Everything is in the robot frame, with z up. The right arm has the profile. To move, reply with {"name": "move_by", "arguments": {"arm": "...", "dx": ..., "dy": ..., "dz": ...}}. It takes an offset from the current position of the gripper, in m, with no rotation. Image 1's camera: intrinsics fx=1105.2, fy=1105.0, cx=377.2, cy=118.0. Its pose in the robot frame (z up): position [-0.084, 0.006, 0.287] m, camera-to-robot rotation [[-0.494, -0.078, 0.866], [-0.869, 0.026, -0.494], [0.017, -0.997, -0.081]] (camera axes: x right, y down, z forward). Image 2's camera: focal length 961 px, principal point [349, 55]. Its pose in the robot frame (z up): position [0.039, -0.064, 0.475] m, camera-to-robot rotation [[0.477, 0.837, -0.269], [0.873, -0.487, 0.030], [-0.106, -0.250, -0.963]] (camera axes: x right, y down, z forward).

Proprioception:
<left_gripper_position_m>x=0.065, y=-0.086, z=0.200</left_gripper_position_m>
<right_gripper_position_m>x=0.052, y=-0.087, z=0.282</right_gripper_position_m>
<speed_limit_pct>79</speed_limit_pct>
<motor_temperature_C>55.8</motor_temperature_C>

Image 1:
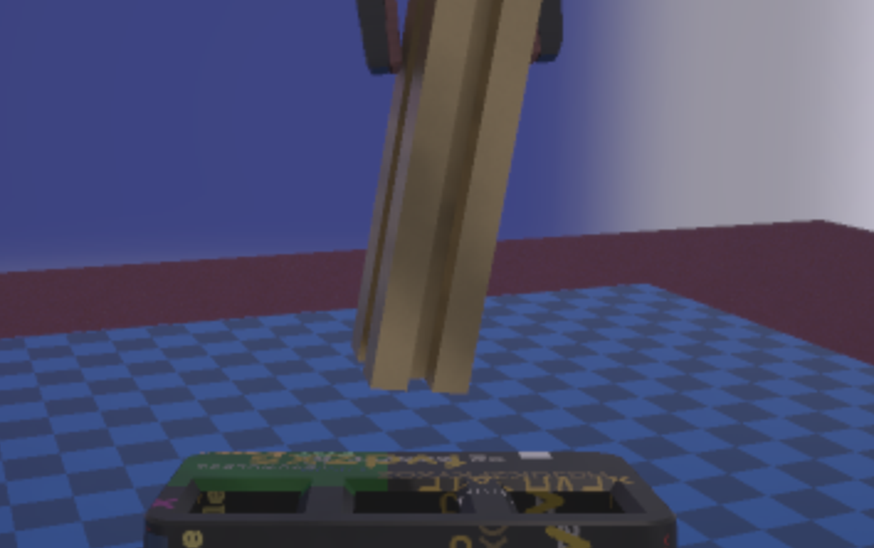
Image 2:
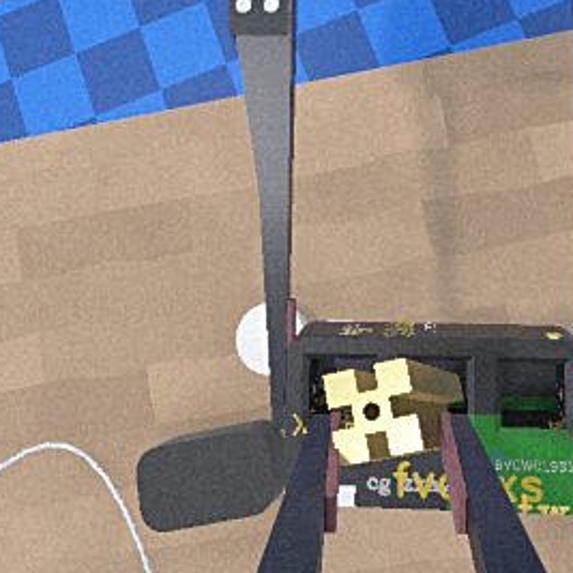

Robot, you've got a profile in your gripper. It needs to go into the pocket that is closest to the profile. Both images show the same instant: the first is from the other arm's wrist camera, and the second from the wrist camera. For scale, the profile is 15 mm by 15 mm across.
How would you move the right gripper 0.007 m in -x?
{"name": "move_by", "arguments": {"arm": "right", "dx": -0.007, "dy": 0.000, "dz": 0.000}}
